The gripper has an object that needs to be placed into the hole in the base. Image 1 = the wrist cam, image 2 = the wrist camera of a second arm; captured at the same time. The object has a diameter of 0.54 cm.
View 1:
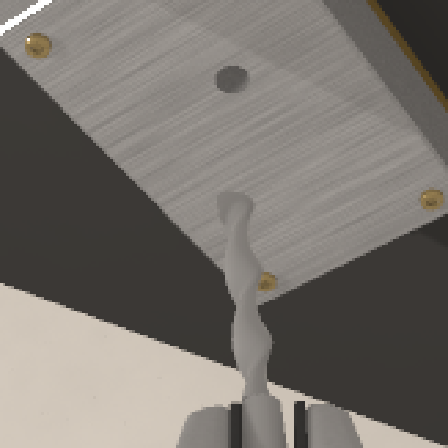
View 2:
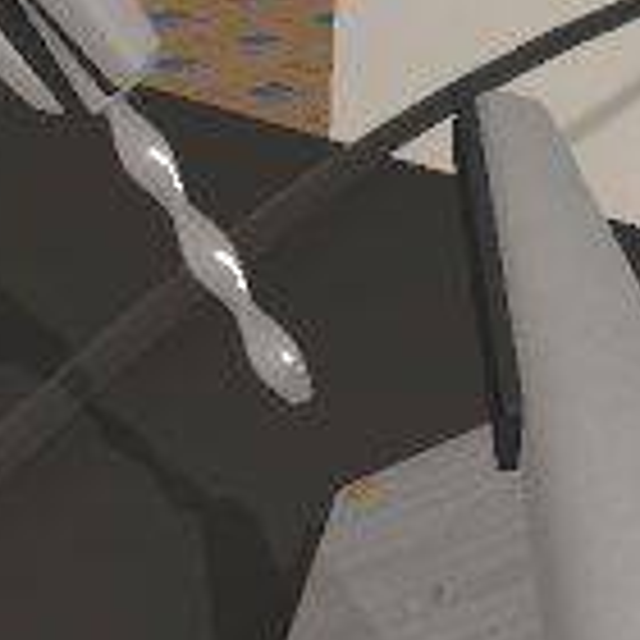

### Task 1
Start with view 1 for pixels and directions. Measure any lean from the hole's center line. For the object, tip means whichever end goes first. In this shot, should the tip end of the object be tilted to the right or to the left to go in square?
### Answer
It should be tilted to the right.
